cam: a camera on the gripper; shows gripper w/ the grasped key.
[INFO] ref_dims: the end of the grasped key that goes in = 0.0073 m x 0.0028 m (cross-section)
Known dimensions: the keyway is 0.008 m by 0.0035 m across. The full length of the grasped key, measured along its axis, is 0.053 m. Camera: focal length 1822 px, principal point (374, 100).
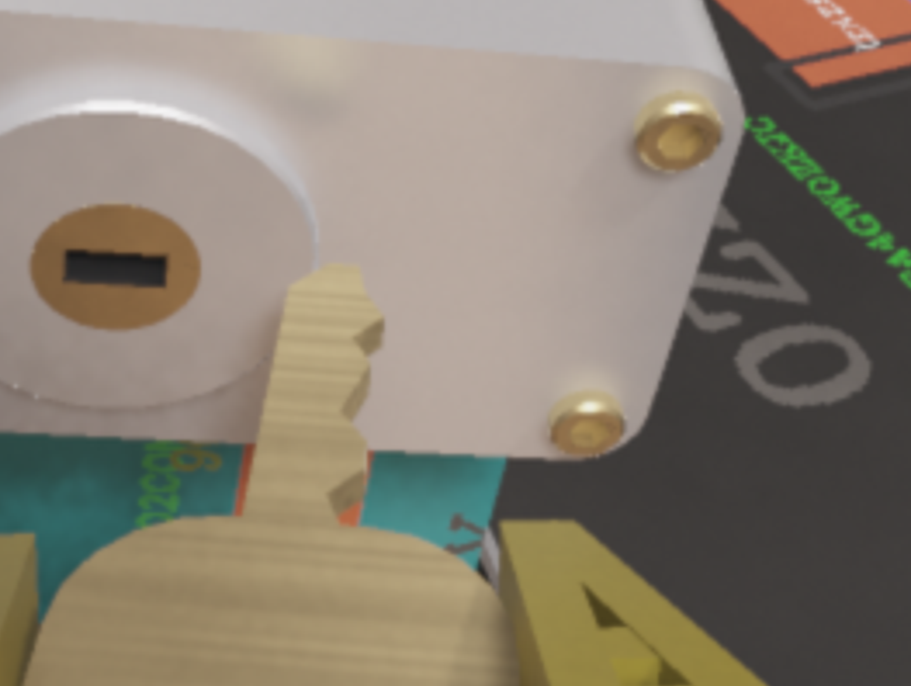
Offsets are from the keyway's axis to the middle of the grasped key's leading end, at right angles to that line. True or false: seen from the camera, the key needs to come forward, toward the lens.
False
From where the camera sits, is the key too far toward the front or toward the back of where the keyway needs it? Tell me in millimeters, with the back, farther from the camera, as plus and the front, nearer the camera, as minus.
-6 mm
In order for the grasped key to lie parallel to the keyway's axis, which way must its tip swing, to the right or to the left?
Left
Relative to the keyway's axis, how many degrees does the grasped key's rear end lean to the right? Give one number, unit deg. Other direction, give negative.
-9
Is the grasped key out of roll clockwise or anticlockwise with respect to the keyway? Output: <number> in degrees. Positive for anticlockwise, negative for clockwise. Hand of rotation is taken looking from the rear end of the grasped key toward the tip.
7
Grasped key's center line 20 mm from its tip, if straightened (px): (362, 490)
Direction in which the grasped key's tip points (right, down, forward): [0.09, -0.54, 0.84]
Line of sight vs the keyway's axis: 42 degrees
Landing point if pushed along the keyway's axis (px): (337, 206)
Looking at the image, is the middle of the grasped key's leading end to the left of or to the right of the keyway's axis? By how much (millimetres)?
17 mm right
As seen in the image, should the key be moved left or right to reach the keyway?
Left
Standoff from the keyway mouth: 8 mm
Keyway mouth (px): (115, 268)
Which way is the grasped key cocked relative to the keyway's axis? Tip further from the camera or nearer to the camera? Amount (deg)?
4 degrees further
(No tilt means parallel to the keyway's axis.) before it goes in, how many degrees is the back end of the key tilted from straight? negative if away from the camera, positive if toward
+4°
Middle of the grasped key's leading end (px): (343, 279)
